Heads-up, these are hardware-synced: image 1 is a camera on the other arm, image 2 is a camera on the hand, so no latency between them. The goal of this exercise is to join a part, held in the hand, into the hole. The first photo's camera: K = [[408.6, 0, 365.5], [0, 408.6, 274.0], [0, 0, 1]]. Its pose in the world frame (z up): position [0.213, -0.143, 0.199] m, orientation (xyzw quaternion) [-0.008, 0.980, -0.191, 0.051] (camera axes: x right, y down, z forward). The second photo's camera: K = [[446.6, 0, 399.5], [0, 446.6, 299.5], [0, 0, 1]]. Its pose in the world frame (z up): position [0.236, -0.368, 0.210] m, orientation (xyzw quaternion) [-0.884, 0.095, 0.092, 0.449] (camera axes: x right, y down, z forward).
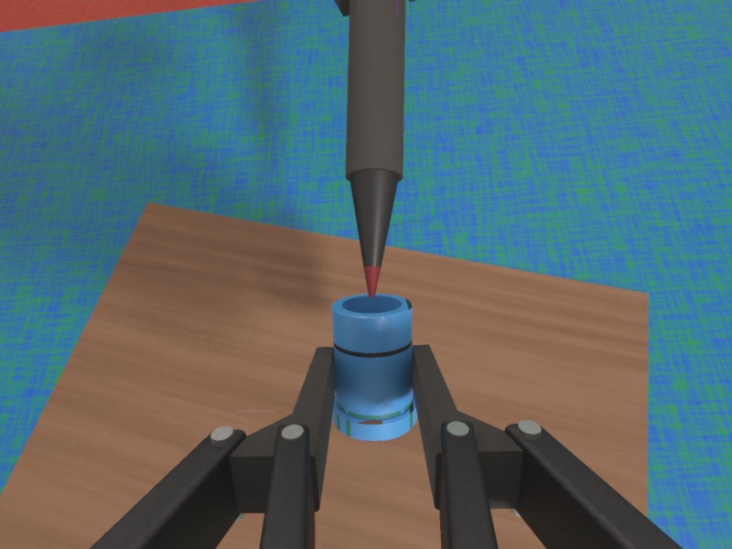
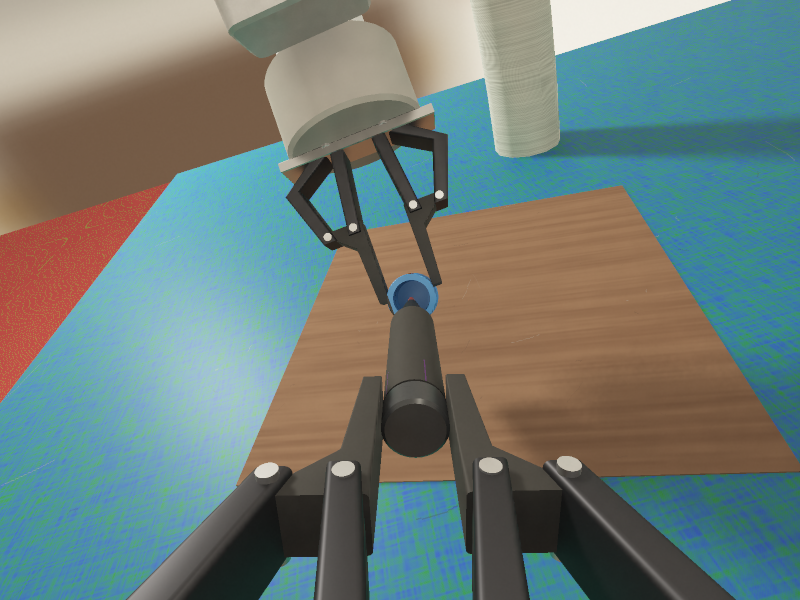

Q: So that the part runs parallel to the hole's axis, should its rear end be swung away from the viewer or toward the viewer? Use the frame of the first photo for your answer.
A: toward

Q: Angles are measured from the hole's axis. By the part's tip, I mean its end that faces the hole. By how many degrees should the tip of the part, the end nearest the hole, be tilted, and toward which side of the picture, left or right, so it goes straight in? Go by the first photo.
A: 3° to the right

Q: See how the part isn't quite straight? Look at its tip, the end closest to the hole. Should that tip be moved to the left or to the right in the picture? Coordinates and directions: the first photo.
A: Right

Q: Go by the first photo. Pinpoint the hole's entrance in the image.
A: (371, 303)

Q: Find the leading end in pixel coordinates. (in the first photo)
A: (371, 297)

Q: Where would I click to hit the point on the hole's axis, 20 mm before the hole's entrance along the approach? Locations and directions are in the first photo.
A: (370, 241)

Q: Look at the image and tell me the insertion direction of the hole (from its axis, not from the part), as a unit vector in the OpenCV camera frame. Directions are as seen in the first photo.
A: [0.03, 0.97, 0.22]

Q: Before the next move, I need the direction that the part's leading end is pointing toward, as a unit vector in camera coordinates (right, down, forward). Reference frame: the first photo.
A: [-0.02, 1.00, -0.07]

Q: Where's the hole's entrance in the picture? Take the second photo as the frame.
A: (411, 298)

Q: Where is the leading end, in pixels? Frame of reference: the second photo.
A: (411, 298)

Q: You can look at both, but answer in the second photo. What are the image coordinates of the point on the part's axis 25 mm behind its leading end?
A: (411, 315)

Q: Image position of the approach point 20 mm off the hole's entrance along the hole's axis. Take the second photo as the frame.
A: (409, 299)

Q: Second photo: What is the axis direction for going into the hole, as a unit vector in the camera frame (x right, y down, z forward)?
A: [0.07, -0.03, 1.00]

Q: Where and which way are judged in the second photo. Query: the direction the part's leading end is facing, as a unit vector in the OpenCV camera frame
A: [0.01, -0.31, 0.95]

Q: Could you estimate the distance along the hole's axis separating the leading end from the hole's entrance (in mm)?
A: 2.1

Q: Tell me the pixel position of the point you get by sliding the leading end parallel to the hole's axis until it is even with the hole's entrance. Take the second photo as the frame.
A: (411, 298)

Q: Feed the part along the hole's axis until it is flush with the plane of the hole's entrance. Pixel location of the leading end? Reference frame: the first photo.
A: (371, 303)

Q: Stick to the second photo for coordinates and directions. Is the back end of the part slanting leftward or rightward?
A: It slants rightward.

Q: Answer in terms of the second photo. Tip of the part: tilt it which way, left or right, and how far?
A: 3° to the right
